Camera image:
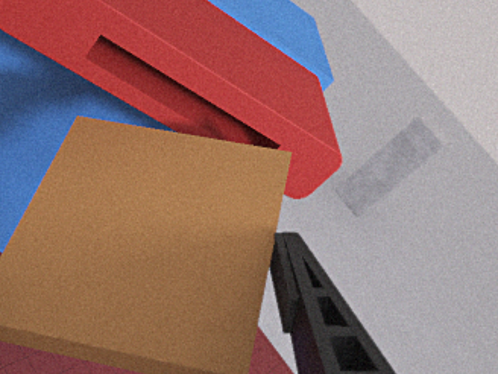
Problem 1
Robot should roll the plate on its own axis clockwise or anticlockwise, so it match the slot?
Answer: clockwise
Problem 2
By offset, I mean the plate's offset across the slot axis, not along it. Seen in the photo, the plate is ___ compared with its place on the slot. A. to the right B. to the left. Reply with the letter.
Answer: B
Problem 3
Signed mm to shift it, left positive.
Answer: -2.3 mm
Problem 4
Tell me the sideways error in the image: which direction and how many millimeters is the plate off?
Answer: Left, 2.3 mm
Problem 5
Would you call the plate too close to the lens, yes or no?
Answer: No
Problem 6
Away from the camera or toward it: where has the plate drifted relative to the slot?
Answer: Away from it
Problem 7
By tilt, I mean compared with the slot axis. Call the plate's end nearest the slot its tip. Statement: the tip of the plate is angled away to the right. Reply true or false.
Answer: true
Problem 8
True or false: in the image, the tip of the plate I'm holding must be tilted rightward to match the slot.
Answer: False
